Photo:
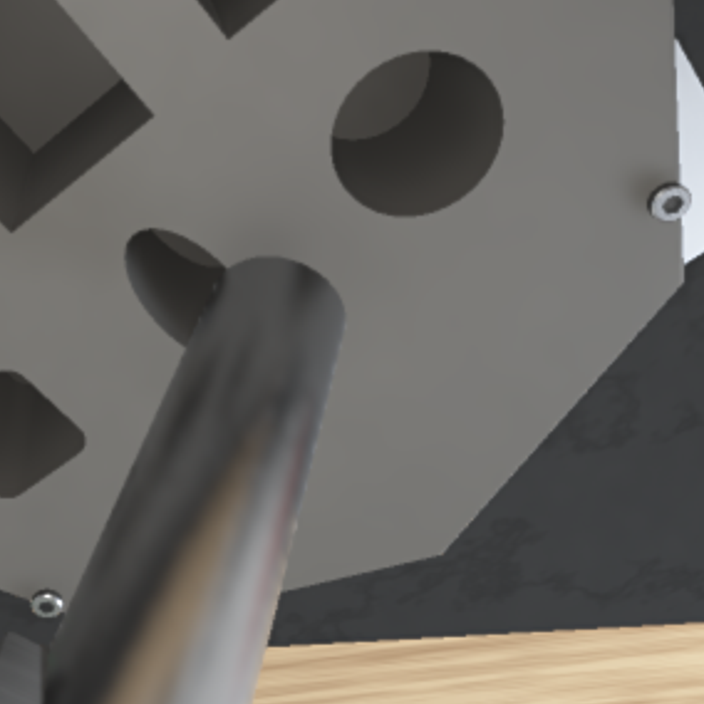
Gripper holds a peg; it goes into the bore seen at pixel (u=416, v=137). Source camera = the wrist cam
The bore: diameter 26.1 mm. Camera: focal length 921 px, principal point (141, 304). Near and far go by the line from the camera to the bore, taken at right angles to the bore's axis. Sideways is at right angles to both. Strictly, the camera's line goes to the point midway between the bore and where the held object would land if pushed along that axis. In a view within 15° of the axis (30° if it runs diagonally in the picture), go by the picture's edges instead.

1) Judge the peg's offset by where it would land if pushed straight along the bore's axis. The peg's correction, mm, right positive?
30.6 mm
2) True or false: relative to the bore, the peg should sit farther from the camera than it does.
False
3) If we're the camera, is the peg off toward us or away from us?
away from us
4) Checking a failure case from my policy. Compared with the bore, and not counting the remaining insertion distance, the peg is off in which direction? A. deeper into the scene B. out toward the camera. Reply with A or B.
A
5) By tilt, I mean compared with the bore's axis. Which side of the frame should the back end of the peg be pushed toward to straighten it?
Right
